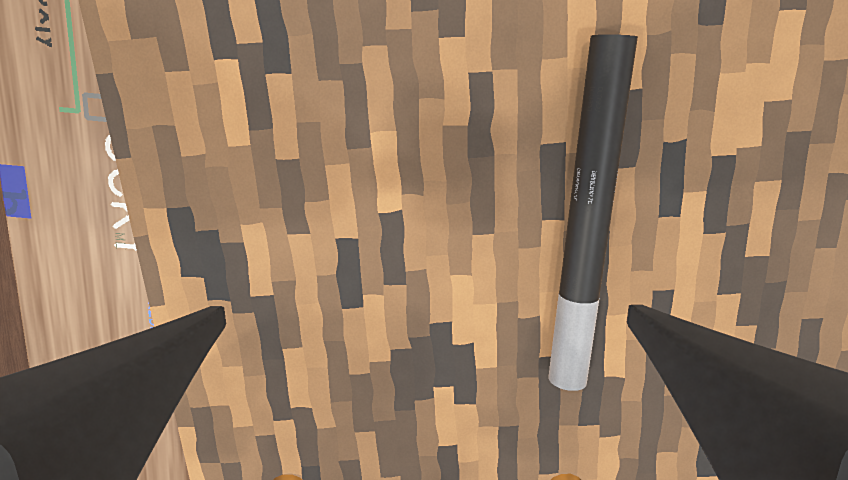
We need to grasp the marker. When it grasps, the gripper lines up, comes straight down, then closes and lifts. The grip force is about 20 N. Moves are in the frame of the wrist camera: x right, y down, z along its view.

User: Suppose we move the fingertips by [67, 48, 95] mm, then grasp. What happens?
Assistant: The fingers miss it, and close on air.

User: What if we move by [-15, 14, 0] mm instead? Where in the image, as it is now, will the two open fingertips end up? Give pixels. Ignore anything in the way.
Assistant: [170, 365] and [572, 364]

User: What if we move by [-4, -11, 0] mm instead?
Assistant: [210, 274] and [612, 272]
